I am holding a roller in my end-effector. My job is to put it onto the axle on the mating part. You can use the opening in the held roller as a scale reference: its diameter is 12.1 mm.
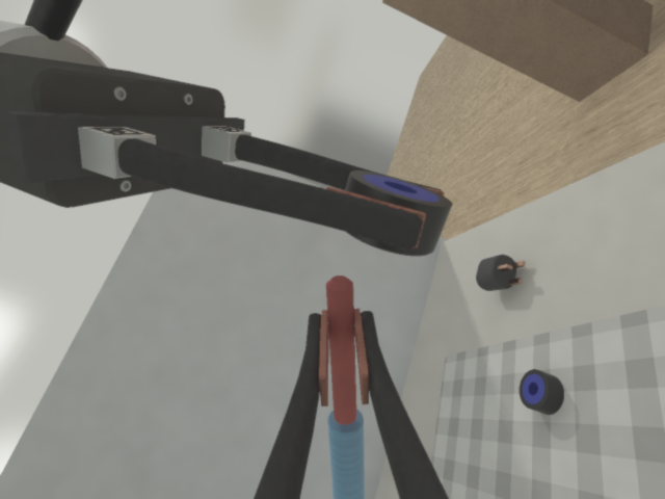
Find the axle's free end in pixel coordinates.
(339, 279)
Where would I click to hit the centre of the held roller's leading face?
(385, 233)
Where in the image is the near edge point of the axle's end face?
(338, 282)
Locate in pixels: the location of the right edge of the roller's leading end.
(433, 247)
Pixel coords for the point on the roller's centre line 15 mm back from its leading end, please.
(398, 194)
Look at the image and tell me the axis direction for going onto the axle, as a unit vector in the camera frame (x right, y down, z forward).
[0.04, 0.92, 0.39]
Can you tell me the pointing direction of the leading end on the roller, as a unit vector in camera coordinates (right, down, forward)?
[-0.26, 0.90, 0.36]
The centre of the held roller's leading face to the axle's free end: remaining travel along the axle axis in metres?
0.009 m
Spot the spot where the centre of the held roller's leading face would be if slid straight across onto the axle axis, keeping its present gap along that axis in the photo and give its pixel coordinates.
(338, 253)
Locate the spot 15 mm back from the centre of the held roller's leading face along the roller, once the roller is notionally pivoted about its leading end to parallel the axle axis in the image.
(385, 192)
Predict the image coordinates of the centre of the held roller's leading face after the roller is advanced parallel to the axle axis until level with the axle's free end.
(384, 257)
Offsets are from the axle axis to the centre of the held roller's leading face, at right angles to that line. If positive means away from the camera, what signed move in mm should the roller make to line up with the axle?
-16 mm
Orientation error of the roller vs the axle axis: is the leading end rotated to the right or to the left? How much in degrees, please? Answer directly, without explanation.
Left, 17.1 degrees
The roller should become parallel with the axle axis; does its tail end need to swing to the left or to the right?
Left
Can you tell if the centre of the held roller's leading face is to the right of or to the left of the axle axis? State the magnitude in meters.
Right, 0.016 m
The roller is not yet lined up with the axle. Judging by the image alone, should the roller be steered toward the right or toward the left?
Toward the left
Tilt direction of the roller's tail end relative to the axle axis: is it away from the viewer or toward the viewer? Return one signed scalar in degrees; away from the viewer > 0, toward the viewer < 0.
2.1
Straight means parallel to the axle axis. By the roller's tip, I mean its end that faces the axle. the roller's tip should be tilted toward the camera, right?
no
